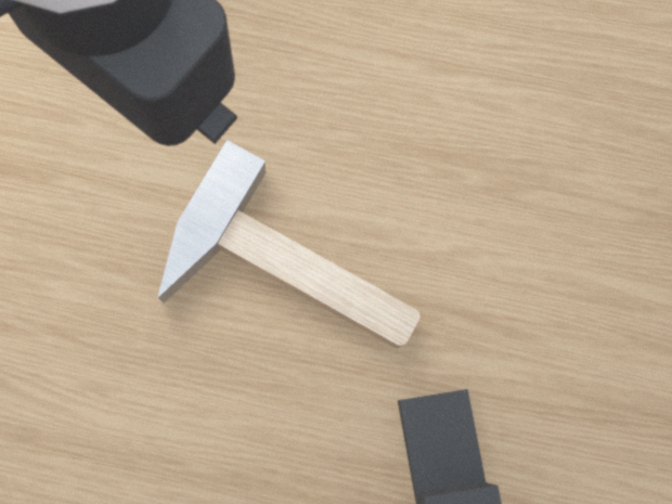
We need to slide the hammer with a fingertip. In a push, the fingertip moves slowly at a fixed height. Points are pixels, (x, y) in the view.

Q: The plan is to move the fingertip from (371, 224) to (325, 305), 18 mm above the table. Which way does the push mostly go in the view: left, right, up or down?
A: down

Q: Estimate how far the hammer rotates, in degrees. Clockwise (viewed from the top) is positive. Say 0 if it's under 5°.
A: 16
